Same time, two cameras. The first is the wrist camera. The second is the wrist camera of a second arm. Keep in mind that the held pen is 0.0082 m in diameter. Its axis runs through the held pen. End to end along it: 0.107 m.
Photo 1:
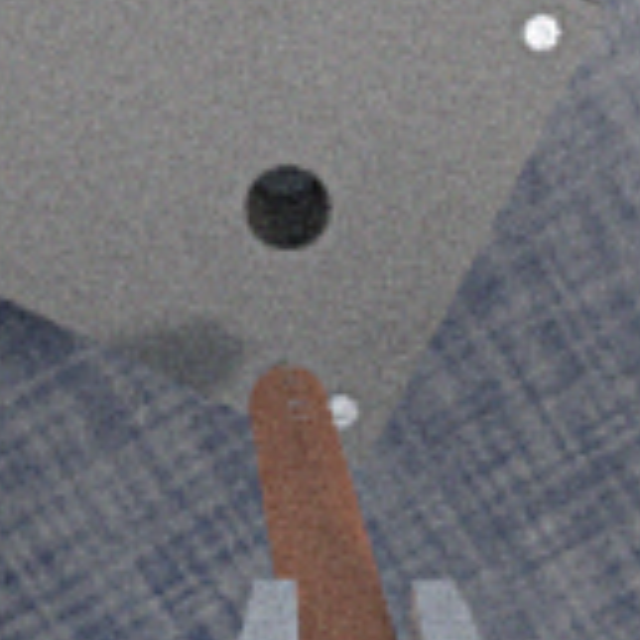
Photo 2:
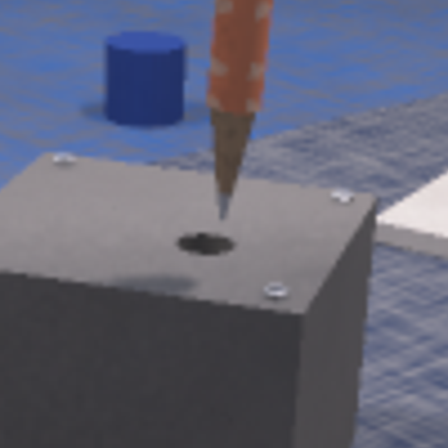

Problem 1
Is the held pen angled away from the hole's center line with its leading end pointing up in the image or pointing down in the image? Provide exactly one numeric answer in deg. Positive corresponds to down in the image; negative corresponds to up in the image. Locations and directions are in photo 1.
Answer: 1

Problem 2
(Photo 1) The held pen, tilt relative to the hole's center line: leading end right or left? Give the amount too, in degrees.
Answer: Left, 3°

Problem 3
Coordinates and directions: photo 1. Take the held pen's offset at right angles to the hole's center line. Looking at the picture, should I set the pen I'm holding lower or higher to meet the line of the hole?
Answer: higher

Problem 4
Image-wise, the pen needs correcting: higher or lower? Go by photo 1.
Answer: Higher

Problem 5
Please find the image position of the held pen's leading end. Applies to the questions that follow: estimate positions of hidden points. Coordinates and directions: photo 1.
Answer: (278, 362)

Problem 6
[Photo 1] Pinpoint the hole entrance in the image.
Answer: (287, 208)

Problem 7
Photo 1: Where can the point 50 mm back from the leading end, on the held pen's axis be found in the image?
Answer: (309, 502)

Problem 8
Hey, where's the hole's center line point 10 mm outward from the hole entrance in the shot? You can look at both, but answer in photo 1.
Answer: (288, 226)

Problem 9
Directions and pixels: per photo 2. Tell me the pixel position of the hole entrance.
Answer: (206, 244)

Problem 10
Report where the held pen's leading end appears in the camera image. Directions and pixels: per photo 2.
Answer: (222, 219)

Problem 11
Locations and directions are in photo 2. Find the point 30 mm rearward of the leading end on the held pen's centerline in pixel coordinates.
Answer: (242, 16)

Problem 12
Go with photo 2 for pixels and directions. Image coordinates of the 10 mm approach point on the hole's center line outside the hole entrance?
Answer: (209, 183)

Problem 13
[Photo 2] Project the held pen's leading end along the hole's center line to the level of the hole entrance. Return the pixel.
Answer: (219, 278)

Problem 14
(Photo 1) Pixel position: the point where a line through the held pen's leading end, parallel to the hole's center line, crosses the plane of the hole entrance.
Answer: (278, 340)

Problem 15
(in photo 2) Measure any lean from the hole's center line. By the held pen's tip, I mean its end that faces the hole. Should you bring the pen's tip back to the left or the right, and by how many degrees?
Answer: The right, 3°

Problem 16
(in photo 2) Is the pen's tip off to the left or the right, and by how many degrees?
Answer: The left, 3°
